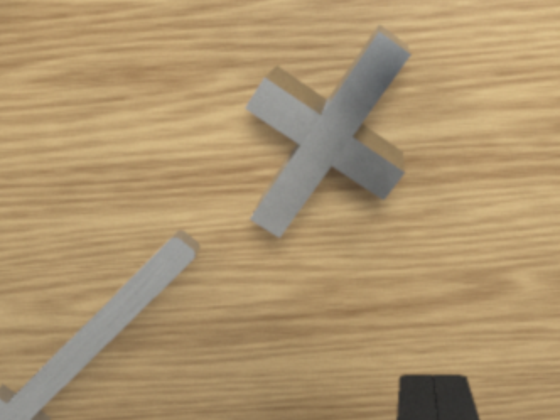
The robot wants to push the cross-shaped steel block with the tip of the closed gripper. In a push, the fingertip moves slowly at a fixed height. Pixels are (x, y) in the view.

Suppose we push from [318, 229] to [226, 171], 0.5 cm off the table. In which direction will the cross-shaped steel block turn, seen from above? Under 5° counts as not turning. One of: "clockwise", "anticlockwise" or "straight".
clockwise
